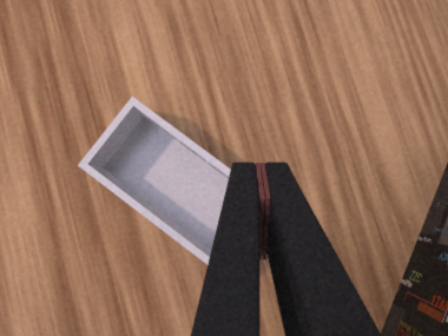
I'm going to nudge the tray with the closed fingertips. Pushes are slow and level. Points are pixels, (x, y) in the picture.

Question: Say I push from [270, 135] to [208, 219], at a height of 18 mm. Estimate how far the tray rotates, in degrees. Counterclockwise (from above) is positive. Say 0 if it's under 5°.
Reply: -44
